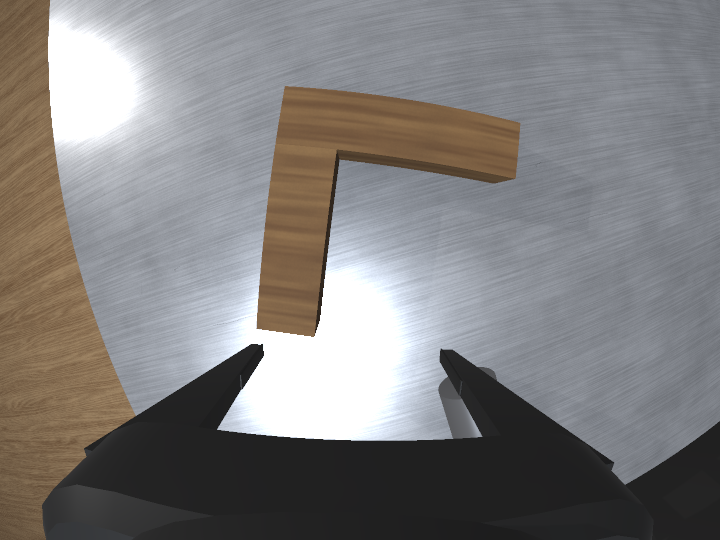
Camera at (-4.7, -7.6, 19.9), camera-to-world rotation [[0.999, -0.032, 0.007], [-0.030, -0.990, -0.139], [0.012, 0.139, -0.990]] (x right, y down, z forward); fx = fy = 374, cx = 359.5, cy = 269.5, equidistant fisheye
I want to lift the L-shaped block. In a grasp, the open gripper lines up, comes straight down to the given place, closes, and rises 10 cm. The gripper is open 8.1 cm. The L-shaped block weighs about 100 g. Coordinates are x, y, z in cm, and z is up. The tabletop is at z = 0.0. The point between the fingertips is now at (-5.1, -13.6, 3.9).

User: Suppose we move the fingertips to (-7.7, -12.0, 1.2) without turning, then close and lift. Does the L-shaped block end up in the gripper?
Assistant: Yes

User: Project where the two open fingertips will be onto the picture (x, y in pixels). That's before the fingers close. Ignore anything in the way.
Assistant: (226, 303) and (379, 309)

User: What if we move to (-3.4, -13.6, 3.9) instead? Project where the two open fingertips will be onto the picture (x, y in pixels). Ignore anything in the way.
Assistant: (300, 349) and (475, 352)
